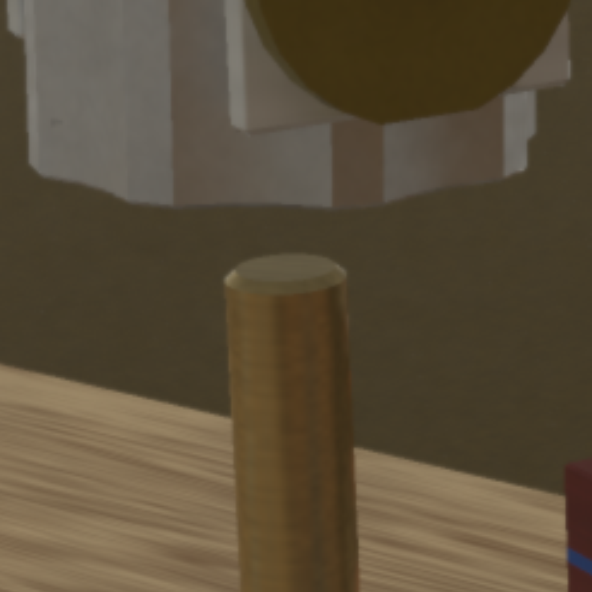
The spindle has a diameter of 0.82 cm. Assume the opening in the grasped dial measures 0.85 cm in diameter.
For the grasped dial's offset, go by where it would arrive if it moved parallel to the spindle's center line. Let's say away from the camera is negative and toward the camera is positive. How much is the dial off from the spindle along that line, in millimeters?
-1.5 mm
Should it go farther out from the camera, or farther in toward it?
Farther in toward the camera, 1.5 mm.
